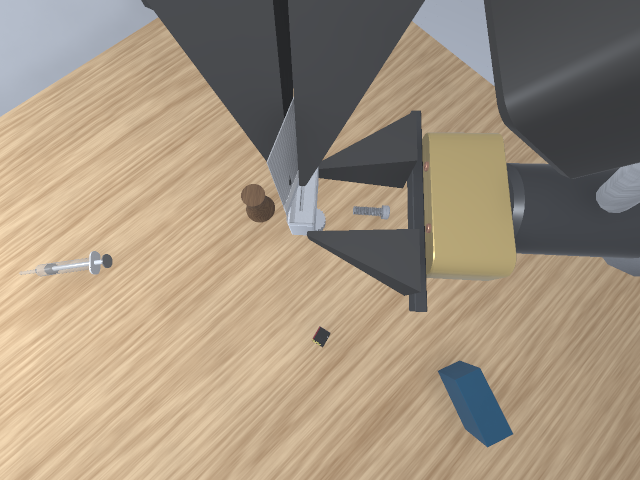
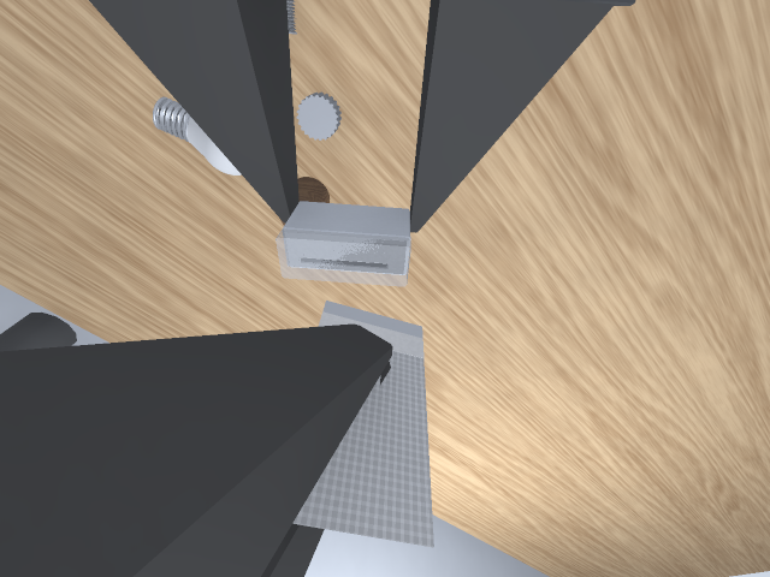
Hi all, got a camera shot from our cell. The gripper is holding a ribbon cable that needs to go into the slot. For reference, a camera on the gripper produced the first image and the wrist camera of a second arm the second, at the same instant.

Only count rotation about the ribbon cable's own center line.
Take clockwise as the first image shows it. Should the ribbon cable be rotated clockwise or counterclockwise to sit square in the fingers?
Counterclockwise

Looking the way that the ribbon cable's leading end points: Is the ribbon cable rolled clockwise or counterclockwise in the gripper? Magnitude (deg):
Clockwise, 15 degrees

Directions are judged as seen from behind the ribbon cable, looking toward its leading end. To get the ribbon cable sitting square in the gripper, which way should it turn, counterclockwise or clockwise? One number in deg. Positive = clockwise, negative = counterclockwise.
-15

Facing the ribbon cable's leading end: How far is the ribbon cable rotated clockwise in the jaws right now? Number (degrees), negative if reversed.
-15
